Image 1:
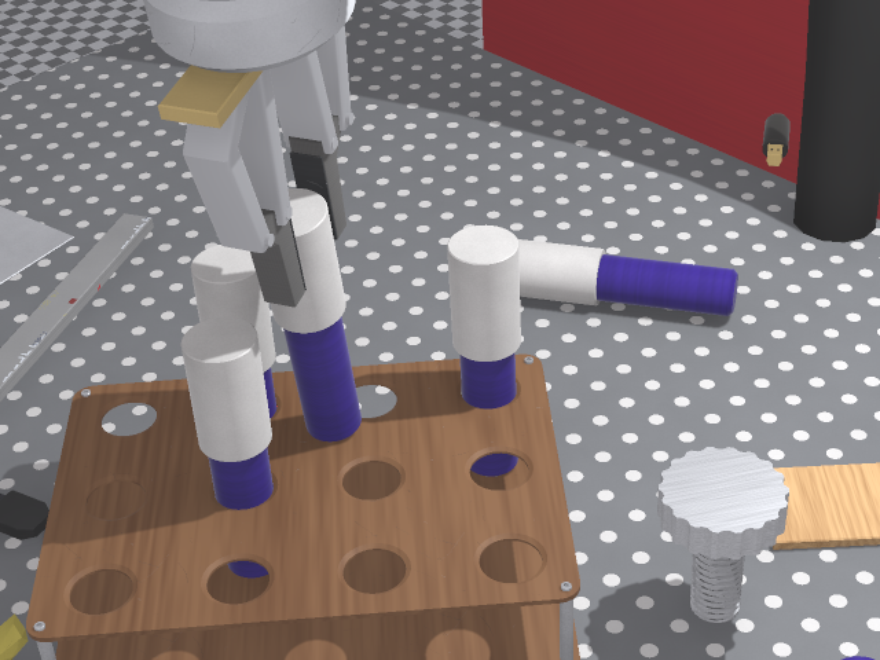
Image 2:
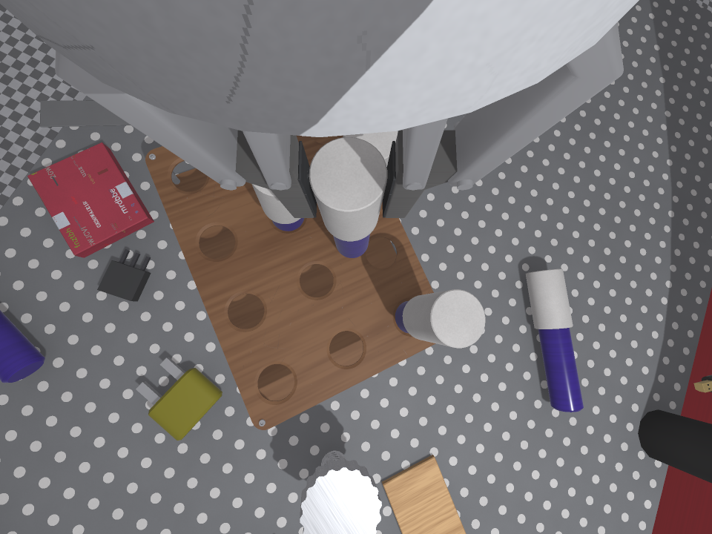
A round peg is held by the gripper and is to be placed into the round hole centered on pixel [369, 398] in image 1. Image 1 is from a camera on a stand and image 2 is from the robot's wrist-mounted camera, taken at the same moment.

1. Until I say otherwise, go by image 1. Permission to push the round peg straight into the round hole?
Not yet. Swing the round peg's rear end 4° to the right and 7° further from the camera, pivoting on its tip. Shift the round peg 15.6 mm to the right and 16.5 mm further from the camera. Then slide it straight in.

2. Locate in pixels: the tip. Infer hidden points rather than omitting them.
(334, 424)

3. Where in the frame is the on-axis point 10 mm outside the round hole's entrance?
(367, 379)

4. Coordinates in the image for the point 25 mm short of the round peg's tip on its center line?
(325, 382)

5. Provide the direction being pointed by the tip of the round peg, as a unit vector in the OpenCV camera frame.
[0.10, 0.72, 0.69]

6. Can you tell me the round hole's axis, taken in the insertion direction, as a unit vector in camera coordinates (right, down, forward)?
[0.05, 0.80, 0.59]

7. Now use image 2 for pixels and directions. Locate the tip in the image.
(352, 242)

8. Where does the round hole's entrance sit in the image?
(381, 252)

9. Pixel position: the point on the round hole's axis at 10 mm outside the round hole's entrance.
(384, 249)

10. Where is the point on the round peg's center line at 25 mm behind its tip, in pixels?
(351, 234)

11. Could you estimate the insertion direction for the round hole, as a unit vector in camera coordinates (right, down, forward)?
[-0.14, 0.14, 0.98]

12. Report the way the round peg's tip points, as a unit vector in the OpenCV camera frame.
[0.00, 0.14, 0.99]

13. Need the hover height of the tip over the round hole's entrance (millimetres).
1.5 mm

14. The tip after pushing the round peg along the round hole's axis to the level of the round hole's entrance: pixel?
(351, 243)

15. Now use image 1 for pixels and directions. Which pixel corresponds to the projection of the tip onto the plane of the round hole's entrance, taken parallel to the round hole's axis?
(334, 426)

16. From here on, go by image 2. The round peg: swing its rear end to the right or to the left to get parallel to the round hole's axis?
Right

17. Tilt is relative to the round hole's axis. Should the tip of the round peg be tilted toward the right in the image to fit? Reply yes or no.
no
